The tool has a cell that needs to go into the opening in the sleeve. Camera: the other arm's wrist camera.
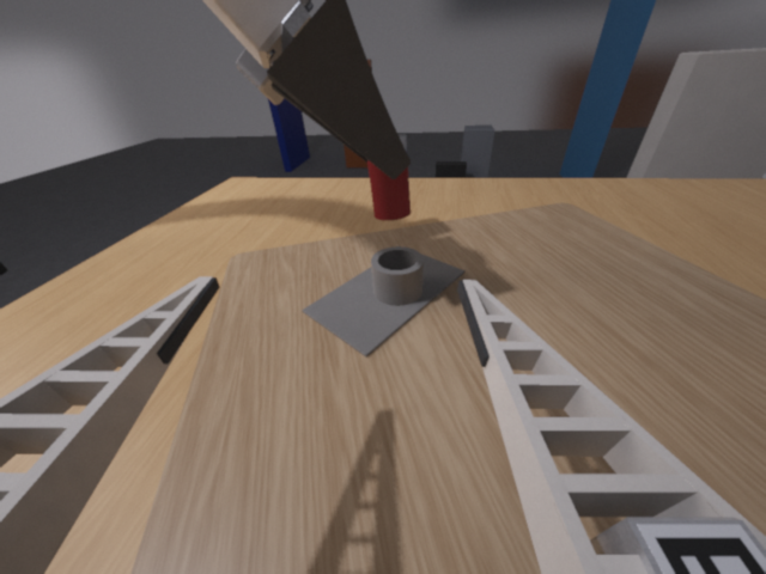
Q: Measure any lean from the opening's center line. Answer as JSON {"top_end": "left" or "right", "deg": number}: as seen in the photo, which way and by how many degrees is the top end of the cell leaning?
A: {"top_end": "left", "deg": 3}
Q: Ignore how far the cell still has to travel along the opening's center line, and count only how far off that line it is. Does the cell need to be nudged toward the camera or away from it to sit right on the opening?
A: Toward it
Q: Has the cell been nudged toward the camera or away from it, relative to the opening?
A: Away from it
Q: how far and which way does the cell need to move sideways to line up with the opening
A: 2.4 mm right
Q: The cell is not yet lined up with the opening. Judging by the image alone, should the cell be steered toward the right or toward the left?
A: Toward the right
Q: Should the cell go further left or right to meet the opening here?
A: right
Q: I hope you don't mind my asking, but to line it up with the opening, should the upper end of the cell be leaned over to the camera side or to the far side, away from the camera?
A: Camera side
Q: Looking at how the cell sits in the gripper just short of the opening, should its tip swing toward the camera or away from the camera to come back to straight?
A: Its tip should swing 6° away from the camera.
